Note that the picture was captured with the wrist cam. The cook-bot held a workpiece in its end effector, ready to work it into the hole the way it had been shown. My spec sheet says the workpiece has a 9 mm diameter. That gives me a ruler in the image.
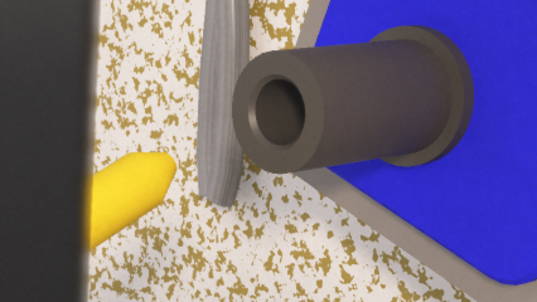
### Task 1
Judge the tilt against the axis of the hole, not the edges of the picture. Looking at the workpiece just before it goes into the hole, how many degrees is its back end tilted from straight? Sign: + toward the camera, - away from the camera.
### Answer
-4°
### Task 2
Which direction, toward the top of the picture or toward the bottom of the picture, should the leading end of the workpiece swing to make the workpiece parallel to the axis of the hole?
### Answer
Down
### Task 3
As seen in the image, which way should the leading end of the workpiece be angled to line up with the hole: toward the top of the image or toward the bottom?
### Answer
bottom
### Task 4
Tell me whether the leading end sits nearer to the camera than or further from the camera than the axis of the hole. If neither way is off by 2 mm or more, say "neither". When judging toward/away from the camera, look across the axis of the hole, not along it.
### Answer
Further
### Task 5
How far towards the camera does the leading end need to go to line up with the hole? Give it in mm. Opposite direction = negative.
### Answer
16.2
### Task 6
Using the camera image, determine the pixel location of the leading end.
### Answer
(168, 163)
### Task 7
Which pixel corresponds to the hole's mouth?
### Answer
(276, 112)
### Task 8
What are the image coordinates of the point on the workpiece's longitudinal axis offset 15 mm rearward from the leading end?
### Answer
(95, 209)
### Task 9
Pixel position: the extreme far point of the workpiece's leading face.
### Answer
(160, 163)
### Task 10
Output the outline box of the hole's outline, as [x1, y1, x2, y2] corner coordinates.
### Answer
[251, 79, 301, 145]
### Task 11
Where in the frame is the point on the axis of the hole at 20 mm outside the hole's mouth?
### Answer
(170, 126)
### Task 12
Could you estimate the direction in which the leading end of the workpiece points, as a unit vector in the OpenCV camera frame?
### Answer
[0.76, -0.49, 0.43]
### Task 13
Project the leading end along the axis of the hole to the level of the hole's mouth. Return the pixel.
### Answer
(201, 158)
